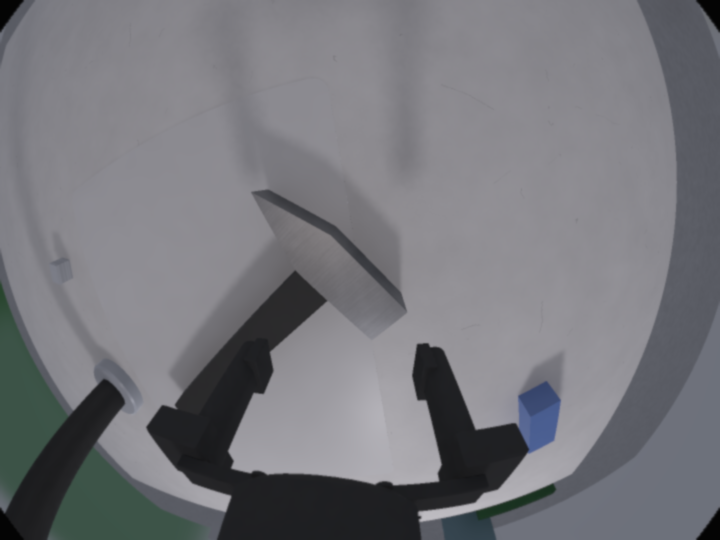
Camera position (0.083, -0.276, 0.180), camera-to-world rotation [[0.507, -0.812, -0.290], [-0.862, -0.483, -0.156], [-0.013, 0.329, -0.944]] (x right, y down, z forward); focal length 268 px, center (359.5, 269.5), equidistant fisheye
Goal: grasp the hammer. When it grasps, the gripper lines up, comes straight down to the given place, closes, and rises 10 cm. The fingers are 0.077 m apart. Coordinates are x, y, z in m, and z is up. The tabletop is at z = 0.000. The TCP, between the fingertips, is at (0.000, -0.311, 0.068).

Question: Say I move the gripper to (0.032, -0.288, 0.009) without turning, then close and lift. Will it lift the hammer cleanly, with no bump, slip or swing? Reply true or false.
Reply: false

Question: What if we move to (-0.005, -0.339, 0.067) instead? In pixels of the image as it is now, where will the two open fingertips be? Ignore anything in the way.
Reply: (312, 382) and (445, 382)

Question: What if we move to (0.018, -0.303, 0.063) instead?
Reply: (271, 321) and (420, 325)

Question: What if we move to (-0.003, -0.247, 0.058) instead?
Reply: (183, 294) and (305, 301)
